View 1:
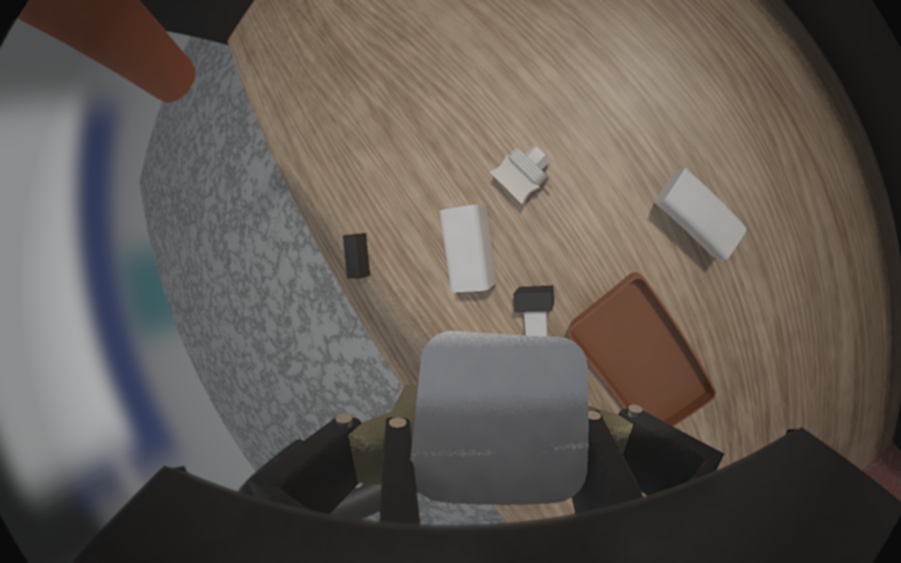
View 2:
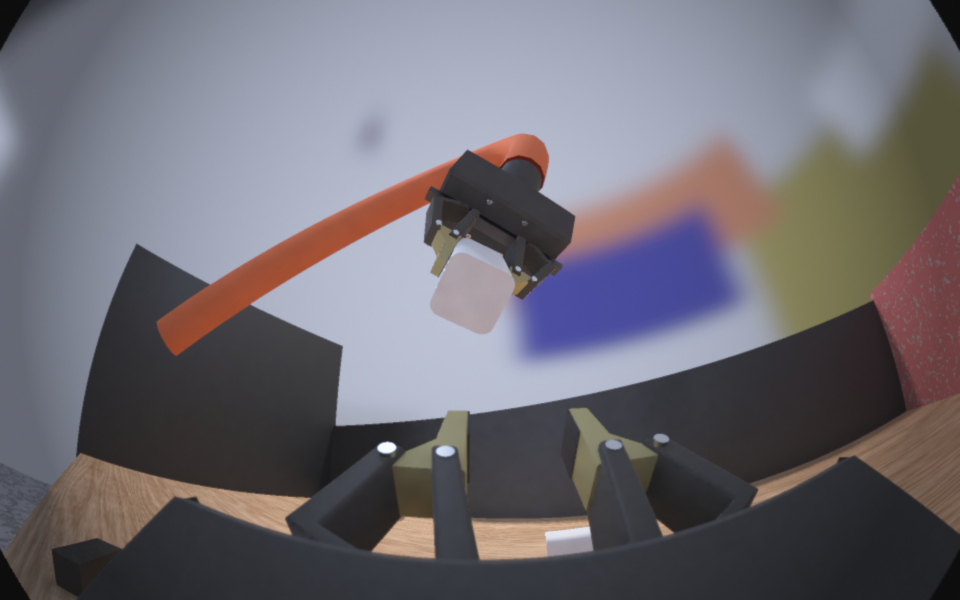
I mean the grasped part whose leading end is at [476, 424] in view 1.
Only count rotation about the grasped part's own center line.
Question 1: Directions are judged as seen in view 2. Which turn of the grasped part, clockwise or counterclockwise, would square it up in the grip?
clockwise

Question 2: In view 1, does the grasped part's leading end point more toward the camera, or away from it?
away

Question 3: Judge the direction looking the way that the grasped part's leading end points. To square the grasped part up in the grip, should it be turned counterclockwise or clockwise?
counterclockwise

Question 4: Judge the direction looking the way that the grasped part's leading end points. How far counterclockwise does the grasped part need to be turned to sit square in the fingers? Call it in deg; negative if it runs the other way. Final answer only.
4

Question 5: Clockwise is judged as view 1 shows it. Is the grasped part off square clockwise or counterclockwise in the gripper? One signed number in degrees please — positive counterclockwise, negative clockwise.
-4
